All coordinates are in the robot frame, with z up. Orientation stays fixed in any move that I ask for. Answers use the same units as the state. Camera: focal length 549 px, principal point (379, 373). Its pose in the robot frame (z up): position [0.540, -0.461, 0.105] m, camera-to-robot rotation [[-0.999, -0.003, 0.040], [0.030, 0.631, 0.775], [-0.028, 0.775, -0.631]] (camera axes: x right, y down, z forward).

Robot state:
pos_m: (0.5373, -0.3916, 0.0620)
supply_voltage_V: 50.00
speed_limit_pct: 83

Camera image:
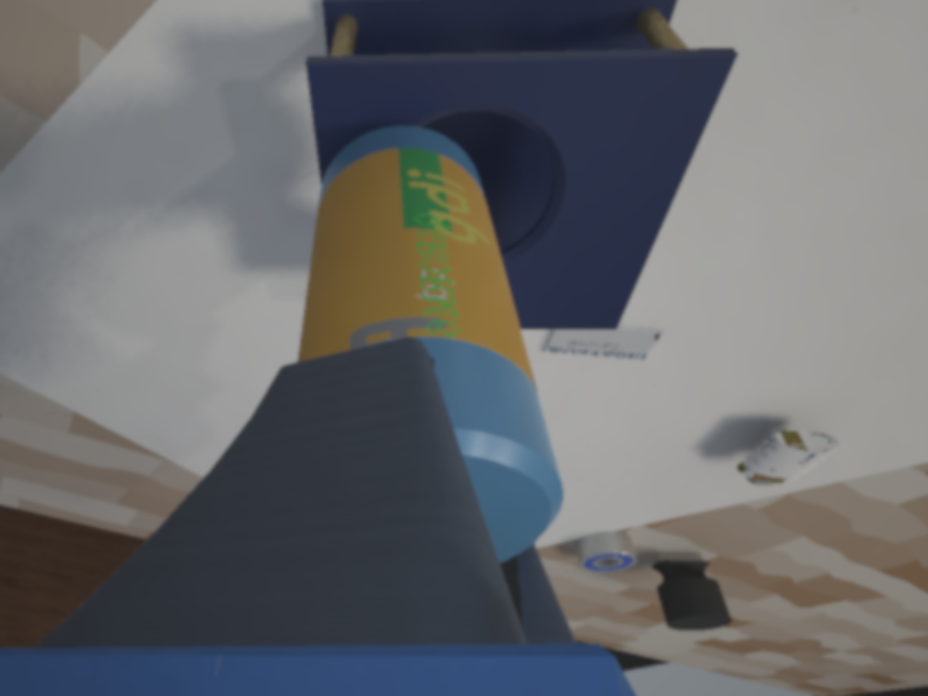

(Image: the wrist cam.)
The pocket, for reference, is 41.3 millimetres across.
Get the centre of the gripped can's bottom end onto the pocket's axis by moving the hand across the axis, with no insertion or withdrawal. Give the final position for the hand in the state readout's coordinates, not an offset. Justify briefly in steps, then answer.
Now at (0.5373, -0.3916, 0.0620)
Move by (-0.0160, 0.0011, 0.0000)
x: 0.5373 - 0.0160 = 0.5213
y: -0.3916 + 0.0011 = -0.3905
z: 0.0620 + 0.0000 = 0.0620
Answer: (0.5213, -0.3905, 0.0620)
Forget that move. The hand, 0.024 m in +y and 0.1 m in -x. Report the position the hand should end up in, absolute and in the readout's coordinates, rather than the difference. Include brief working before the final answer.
Now at (0.5373, -0.3916, 0.0620)
Move by (-0.1000, 0.0240, 0.0000)
x: 0.5373 - 0.1000 = 0.4373
y: -0.3916 + 0.0240 = -0.3676
z: 0.0620 + 0.0000 = 0.0620
Answer: (0.4373, -0.3676, 0.0620)
